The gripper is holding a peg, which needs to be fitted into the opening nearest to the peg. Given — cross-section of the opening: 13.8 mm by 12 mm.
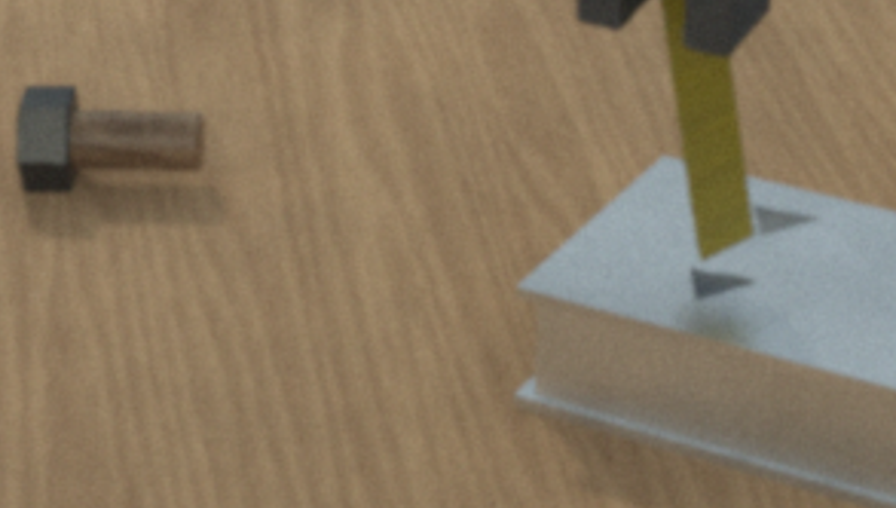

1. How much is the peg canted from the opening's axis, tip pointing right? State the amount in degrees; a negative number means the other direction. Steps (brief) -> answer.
Tip at (716, 243)
50 mm back along its center line: (684, 17)
If it were straight, that would be at (727, 6)
The difference has a component of 43.0 px left
At about 5.4 px/mm, that's 43.0 / 5.4 = 8.0 mm
Its top leans asin(8.0 / 50) = 9° that way, so its tip points right
Answer: 9

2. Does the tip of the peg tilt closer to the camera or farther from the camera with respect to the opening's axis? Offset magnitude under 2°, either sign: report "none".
Farther

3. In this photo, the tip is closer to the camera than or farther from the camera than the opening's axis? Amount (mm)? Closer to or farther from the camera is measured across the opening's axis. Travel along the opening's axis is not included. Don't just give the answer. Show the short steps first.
Tip at (716, 243), opening at (713, 281)
Gap along the axis ≈ 8.3 mm
Pushed straight in, it lands at (714, 281)
Its miss has a component of 0.0 px closer to the camera
Scale that way ≈ 2.45 px/mm
Offset = 0.0 / 2.45 = 0.0 mm
Answer: 0.0 mm

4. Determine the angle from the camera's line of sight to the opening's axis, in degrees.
62°

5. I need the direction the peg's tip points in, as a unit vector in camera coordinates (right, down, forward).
[0.17, 0.87, 0.47]

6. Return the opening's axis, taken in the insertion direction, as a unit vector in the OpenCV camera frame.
[0.00, 0.91, 0.41]

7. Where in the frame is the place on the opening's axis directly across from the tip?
(715, 243)
